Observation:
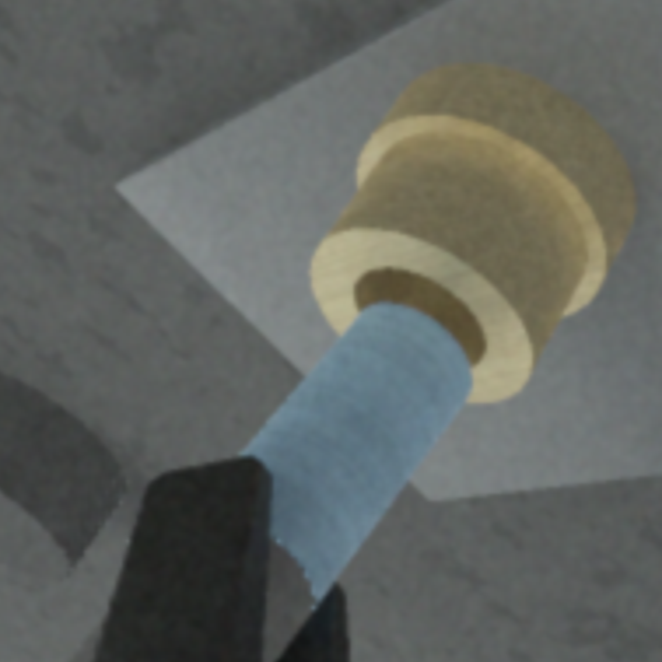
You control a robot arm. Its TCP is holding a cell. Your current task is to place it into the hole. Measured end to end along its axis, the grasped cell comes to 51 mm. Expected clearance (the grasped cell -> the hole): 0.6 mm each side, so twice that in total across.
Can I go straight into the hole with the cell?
No. Swing the cell's tail end 6° right and 6° farther from the camera, pivoting on its leading end. Shift the cell 1 mm left and 2 mm closer to the camera. Then push it straight in.

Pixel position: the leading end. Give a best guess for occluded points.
(414, 356)

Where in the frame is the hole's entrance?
(419, 321)

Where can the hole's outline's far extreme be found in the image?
(399, 354)

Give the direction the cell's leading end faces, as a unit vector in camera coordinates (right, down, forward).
[0.50, -0.68, 0.54]

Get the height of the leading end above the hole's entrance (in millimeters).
3

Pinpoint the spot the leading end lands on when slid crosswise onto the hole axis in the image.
(406, 342)

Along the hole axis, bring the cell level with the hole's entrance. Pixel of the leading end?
(426, 335)

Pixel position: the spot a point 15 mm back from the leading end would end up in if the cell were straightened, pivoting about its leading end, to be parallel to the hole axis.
(346, 467)

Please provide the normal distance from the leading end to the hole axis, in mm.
2
